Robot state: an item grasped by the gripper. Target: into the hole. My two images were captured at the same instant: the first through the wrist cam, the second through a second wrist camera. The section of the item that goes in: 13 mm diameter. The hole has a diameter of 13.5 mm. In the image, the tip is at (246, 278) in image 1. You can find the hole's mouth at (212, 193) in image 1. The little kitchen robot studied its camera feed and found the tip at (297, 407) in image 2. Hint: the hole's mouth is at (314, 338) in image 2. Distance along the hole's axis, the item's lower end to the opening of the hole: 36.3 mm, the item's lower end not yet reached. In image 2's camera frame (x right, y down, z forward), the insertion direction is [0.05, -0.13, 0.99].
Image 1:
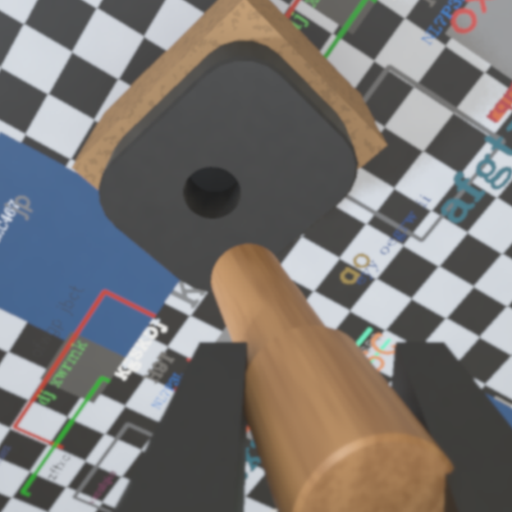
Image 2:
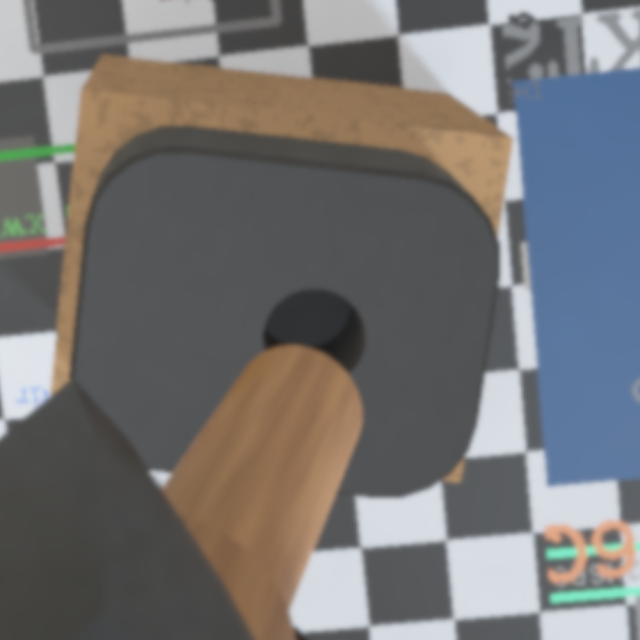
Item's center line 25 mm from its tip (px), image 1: (278, 336)
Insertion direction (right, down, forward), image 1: [-0.04, -0.35, 0.93]
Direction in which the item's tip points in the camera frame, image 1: [-0.23, -0.13, 0.97]
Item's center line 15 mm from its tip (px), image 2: (263, 471)
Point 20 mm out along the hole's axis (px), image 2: (332, 399)
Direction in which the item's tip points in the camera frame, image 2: [0.34, -0.13, 0.93]
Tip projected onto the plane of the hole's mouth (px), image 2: (273, 294)
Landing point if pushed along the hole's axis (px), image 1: (246, 191)

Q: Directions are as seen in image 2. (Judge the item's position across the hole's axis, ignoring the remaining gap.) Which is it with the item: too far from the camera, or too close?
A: Too close to the camera, 7.1 mm.

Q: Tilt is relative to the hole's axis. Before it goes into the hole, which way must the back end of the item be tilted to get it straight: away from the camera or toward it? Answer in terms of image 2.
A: The back end must be tilted 4° away from the camera.

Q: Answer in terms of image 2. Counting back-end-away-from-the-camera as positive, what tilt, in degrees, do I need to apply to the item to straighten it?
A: 4 degrees

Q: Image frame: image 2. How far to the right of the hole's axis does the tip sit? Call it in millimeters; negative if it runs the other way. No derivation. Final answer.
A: -3.8

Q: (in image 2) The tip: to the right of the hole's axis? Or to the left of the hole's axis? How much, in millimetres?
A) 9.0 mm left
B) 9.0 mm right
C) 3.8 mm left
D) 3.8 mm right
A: C

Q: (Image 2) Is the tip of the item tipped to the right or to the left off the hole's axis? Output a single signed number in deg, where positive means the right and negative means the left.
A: 16

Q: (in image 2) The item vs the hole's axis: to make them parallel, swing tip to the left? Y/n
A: Yes

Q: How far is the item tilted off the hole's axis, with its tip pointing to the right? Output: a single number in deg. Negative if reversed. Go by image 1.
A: -10

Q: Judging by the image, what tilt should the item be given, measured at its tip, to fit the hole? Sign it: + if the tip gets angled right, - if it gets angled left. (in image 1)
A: 10°

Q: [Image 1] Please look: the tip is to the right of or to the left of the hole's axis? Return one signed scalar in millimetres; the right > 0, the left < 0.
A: 8.0

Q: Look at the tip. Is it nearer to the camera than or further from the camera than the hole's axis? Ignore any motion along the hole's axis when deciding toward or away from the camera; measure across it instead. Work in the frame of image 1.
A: Nearer
